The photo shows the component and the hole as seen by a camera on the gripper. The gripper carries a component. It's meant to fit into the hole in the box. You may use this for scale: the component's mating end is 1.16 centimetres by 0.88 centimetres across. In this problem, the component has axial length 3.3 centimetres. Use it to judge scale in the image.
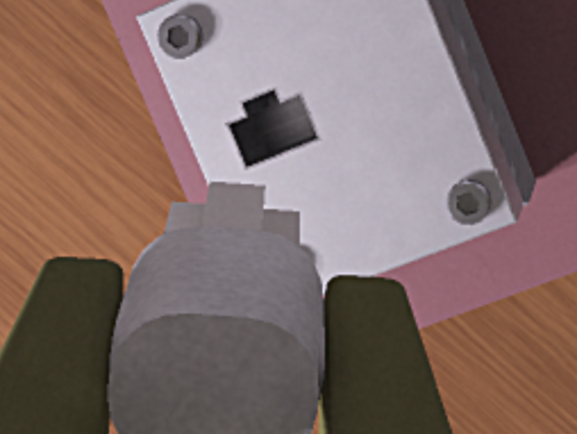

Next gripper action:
Swing the component's tail end 12° left and 8° up in the image, pivoting on its tip. Turn it 29° counterclockwise, as seen from its tail end. Shift the component 16.7 mm left and 1.3 mm down in the image. Then push it straight in.

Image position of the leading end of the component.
(234, 239)

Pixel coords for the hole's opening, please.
(272, 131)

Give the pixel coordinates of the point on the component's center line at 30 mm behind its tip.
(215, 378)

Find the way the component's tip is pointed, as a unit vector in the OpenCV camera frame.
[-0.02, -0.34, 0.94]

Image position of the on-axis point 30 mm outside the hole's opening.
(221, 159)

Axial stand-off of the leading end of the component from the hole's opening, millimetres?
Hard to tell when looking along the axis: probably 69 to 93 mm. A side view would settle it.

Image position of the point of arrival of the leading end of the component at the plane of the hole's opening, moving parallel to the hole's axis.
(382, 125)
